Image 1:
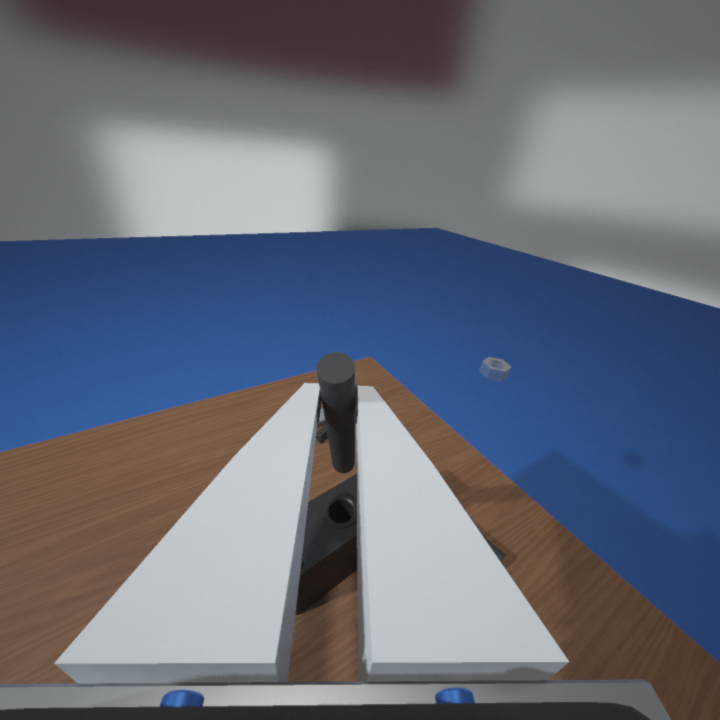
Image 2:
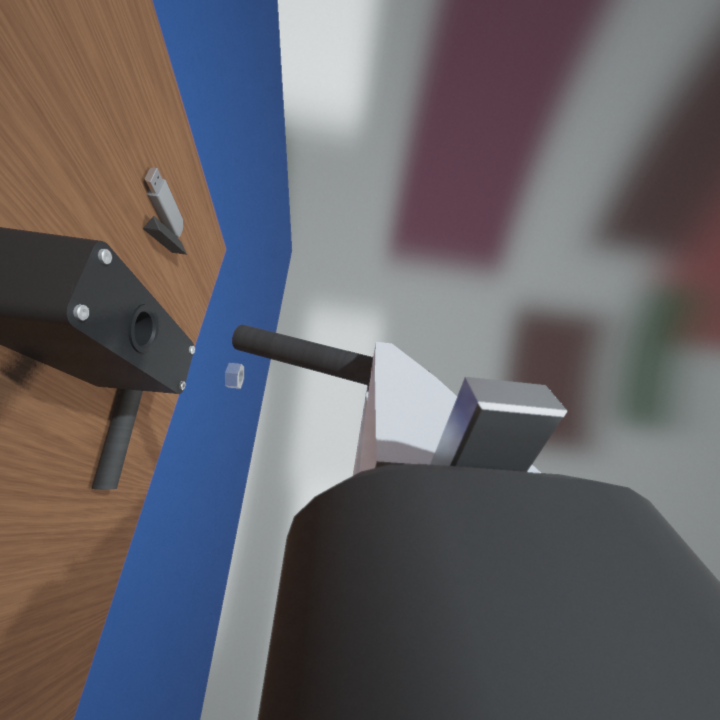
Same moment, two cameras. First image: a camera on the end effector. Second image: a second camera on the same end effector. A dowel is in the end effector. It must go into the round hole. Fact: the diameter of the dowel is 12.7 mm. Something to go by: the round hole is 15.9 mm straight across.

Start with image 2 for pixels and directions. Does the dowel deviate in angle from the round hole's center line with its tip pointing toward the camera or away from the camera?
Away
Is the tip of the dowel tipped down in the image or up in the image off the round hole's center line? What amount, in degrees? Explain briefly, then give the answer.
Tip at (240, 337)
50 mm back along its center line: (335, 362)
If it were straight, that would be at (343, 348)
The difference has a component of 13.4 px down in the image
At about 2.11 px/mm, that's 13.4 / 2.11 = 6.4 mm
Its back end leans asin(6.4 / 50) = 7° that way, so its tip points up in the image
Answer: Up, 7 degrees
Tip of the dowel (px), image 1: (343, 461)
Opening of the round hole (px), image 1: (341, 509)
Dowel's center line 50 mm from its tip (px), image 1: (340, 421)
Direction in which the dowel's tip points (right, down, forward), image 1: [-0.01, 0.60, 0.80]
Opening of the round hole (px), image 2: (145, 328)
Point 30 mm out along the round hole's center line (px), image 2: (212, 336)
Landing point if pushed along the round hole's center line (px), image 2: (146, 326)
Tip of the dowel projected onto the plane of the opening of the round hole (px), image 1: (340, 508)
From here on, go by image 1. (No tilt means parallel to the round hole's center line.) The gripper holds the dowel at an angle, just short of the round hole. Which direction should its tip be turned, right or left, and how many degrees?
Left, 3 degrees
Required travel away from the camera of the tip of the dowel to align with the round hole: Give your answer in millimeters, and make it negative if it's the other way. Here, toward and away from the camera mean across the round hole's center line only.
-0.7
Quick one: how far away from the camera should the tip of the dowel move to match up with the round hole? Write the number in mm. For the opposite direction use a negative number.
-0.7
